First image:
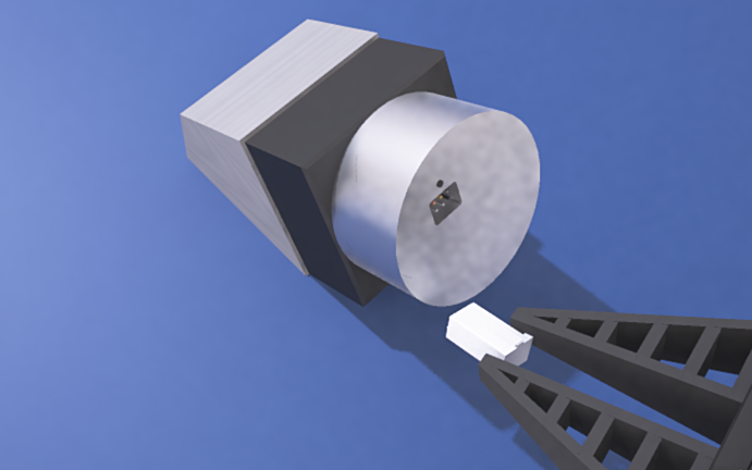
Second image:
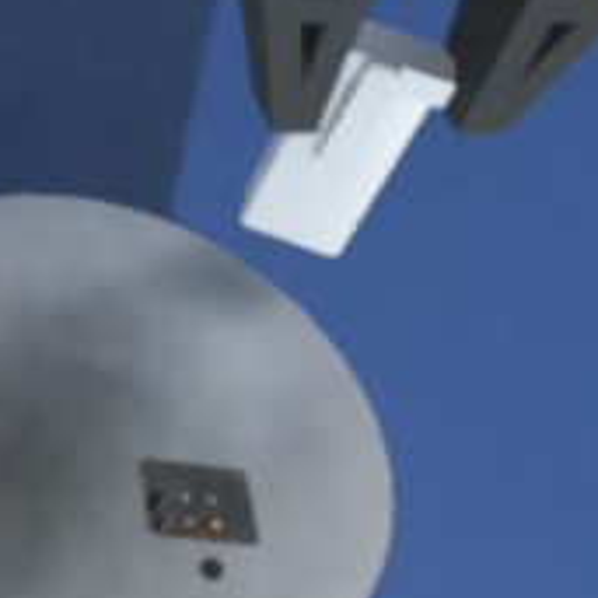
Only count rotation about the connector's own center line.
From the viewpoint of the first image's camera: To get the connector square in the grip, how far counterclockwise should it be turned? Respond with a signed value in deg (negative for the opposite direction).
20

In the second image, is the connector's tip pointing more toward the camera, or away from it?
Away

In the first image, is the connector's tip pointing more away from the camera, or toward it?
Away
